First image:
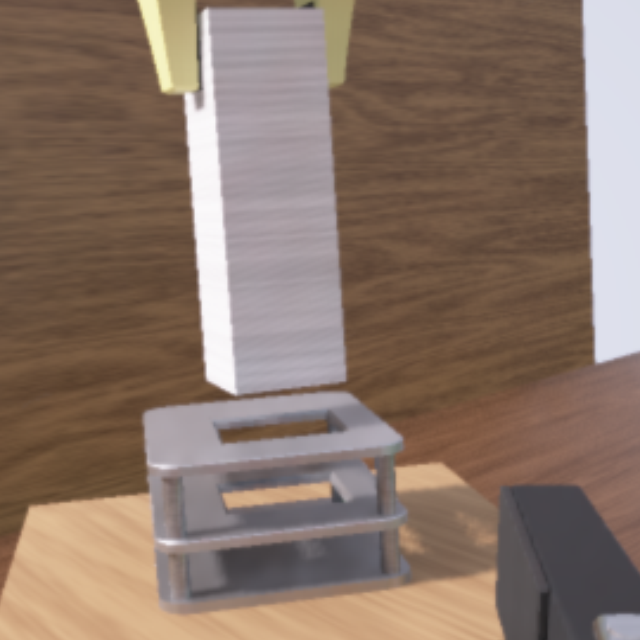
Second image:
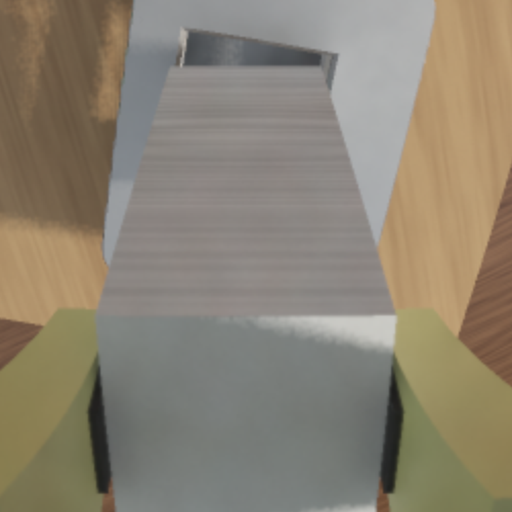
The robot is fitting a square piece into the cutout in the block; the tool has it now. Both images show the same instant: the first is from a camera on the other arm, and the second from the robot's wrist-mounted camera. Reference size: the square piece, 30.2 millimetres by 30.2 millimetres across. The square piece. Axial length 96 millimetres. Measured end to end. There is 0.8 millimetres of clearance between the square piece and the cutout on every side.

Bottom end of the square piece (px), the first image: [274, 380]
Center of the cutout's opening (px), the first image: [278, 425]
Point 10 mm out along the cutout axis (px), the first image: [275, 389]
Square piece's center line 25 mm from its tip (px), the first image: [268, 288]
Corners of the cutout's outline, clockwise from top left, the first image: [215, 420], [325, 409], [346, 430], [224, 443]
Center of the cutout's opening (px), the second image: [246, 114]
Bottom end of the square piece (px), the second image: [245, 138]
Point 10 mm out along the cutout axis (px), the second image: [246, 129]
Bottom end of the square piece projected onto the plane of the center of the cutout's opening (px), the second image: [245, 119]
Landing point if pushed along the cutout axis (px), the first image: [277, 424]
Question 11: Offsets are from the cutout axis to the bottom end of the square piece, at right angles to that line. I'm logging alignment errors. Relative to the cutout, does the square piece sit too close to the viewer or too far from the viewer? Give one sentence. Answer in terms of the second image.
It sits too far from the viewer.
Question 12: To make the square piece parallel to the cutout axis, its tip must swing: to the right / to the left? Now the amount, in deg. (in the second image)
0 degrees
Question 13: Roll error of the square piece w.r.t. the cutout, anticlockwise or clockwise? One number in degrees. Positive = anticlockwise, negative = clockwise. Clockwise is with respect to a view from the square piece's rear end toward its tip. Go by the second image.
10
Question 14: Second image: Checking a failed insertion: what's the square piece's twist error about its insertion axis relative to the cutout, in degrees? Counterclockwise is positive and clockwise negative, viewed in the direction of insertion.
10°
